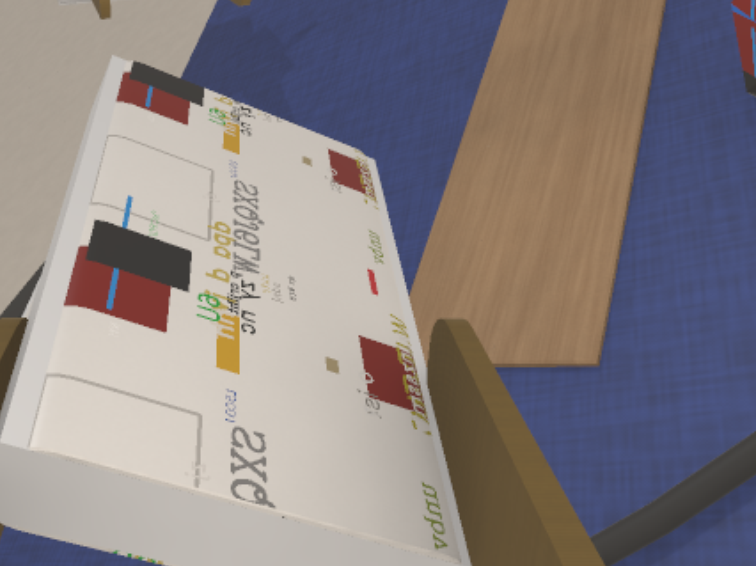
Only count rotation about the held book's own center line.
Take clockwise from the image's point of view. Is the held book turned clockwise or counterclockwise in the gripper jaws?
clockwise
